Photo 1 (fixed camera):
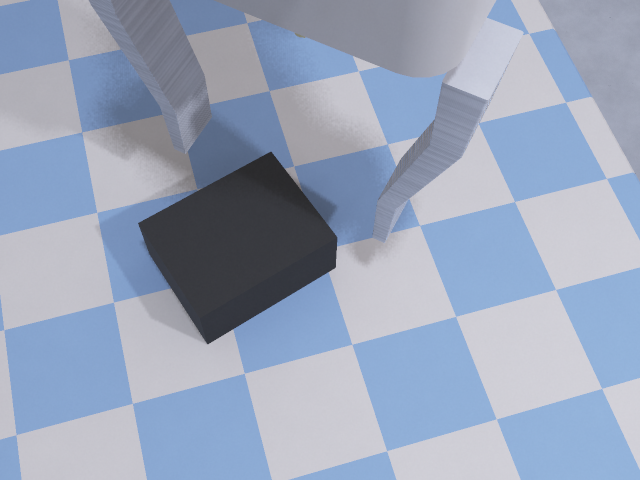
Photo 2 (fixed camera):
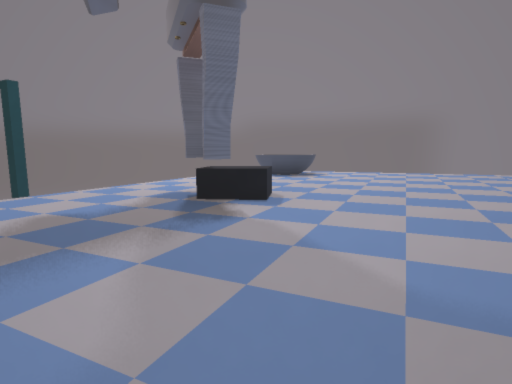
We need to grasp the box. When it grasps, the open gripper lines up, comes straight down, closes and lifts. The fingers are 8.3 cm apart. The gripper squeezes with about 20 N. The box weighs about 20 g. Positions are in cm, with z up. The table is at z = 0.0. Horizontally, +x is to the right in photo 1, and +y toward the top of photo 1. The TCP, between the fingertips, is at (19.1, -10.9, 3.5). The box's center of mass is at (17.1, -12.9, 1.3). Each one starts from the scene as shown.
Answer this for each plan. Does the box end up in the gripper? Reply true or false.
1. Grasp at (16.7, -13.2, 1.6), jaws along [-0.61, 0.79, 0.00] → true
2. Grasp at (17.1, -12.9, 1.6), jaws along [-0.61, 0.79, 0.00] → true
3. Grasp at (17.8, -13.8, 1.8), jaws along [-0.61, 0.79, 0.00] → true
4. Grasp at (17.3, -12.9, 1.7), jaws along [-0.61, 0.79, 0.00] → true
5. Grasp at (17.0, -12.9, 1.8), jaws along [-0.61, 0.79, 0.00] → true
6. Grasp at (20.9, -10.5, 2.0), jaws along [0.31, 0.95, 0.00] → false
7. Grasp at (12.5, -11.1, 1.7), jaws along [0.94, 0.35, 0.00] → false
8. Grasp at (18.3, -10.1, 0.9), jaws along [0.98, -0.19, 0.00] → false
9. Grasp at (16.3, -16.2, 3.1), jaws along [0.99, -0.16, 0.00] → false
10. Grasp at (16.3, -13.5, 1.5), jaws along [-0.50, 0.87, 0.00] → true
